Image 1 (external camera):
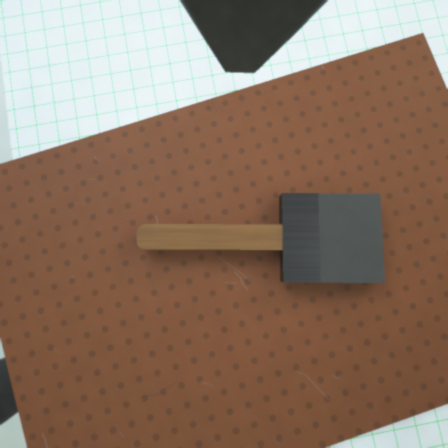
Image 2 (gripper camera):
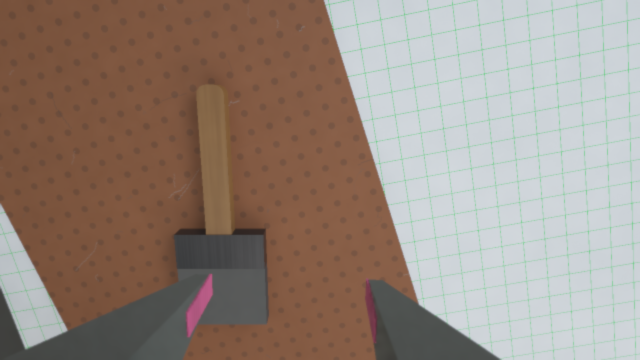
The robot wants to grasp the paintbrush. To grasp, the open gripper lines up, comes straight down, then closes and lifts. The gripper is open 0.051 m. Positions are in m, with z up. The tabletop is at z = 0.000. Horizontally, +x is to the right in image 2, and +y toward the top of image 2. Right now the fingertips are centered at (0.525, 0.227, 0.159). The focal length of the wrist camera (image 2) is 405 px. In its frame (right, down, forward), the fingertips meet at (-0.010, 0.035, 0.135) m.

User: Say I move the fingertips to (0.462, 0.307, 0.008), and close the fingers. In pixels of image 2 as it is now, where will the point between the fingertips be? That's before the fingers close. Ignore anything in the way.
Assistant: (210, 63)

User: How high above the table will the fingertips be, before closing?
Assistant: 0.008 m

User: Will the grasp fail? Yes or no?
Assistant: Yes

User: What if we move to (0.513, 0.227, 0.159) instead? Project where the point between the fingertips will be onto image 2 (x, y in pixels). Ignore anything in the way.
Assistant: (254, 286)

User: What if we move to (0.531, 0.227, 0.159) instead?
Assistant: (306, 286)
